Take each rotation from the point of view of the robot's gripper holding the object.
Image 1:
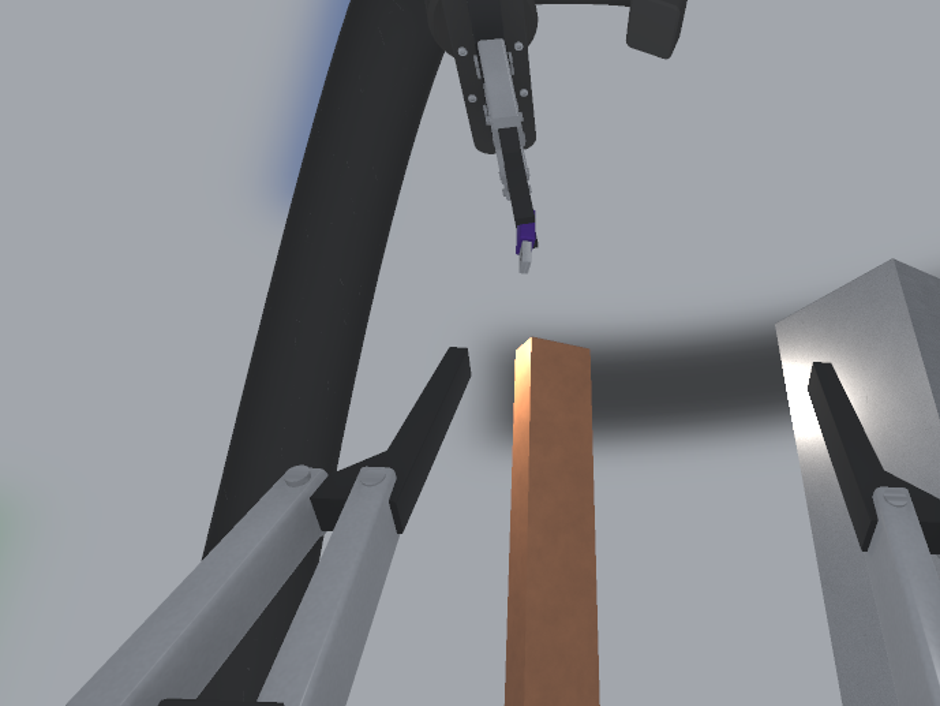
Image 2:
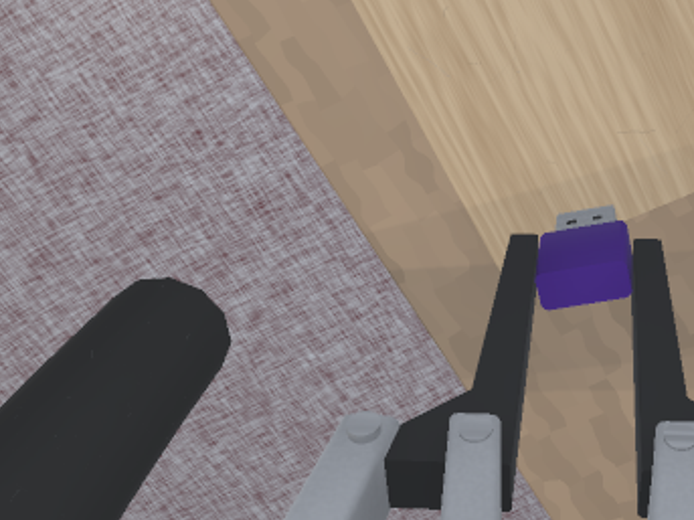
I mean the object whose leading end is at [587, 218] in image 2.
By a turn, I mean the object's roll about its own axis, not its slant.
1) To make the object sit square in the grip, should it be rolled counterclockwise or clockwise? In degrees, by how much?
clockwise, 13°
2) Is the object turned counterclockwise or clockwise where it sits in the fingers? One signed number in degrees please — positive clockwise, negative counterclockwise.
-13
